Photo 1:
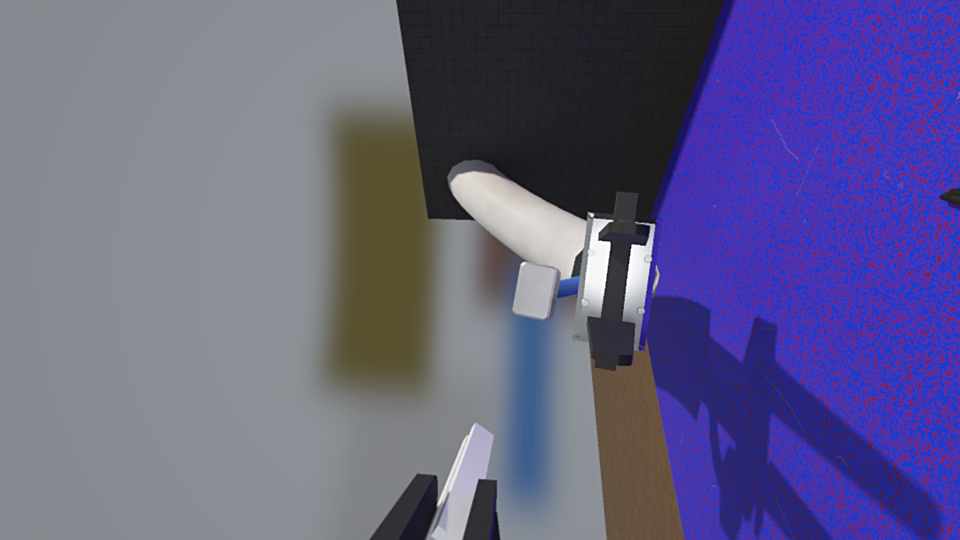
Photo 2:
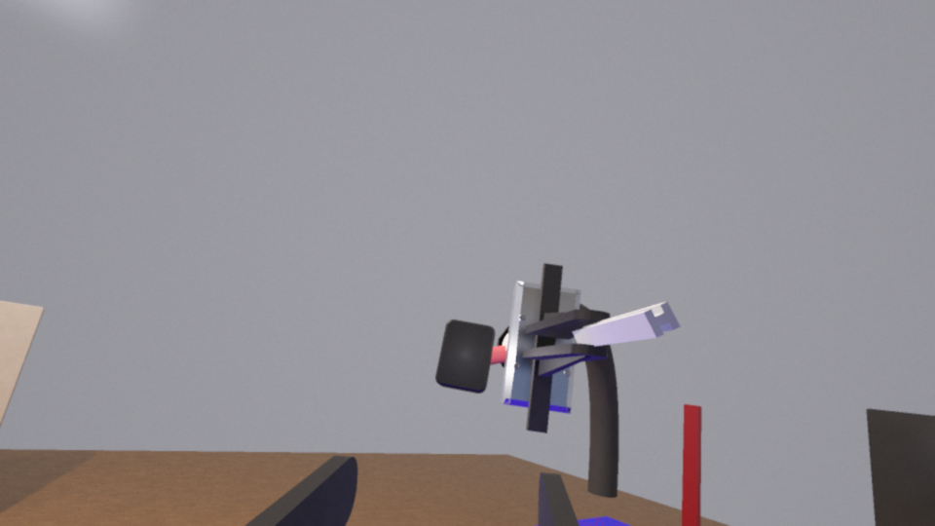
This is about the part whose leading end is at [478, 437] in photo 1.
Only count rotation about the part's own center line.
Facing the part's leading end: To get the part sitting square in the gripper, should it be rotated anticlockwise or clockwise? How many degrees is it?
31 degrees clockwise
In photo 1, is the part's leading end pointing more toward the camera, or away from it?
away
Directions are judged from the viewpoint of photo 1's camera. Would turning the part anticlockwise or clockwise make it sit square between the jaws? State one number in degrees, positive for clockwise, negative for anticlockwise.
-31
